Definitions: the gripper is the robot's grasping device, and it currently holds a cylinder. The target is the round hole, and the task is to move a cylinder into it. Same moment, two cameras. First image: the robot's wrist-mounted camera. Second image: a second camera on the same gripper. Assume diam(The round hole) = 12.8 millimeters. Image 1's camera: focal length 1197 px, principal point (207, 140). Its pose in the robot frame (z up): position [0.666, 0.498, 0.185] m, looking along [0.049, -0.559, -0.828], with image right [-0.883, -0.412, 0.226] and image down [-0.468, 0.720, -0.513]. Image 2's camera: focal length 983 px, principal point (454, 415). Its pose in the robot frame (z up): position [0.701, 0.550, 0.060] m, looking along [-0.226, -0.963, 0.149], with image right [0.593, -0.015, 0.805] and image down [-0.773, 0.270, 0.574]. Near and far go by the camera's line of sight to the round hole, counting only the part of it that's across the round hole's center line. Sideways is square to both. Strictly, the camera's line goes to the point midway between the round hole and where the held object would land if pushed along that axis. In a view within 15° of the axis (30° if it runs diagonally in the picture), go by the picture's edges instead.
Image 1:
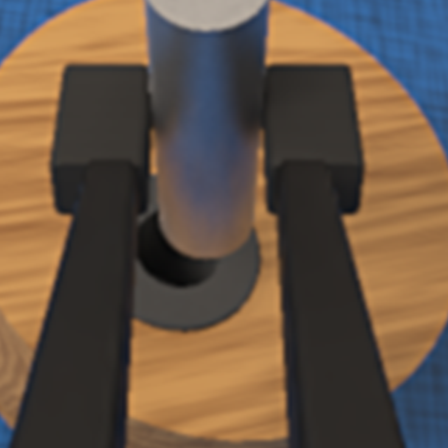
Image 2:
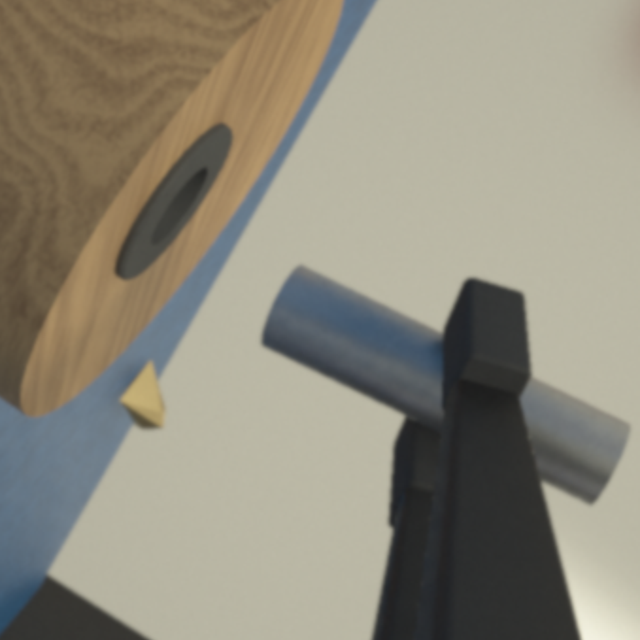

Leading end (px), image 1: (207, 215)
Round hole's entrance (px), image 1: (177, 247)
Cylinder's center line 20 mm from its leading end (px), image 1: (207, 135)
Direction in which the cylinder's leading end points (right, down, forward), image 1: [0.00, 0.51, 0.86]
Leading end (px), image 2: (282, 305)
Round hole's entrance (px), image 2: (179, 206)
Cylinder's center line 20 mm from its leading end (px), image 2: (417, 371)
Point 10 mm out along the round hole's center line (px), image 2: (242, 250)
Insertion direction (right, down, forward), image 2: [-0.81, -0.57, -0.15]
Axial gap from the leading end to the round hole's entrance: 18.9 mm
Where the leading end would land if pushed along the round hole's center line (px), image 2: (162, 220)
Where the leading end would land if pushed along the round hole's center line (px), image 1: (176, 277)
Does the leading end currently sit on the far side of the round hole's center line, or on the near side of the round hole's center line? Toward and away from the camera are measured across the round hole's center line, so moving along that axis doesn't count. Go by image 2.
Near side
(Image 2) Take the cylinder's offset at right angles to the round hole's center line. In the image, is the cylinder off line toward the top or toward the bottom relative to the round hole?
Toward the bottom
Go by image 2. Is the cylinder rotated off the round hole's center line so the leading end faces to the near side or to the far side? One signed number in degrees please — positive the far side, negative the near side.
9.0
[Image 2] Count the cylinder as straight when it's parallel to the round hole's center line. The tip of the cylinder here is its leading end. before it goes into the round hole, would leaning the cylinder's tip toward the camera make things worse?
no
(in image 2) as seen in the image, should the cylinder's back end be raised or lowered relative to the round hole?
it should be lowered.
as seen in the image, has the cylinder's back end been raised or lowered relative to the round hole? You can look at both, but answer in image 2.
it's been raised.
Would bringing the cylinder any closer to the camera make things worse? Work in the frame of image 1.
Yes
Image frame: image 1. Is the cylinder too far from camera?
No
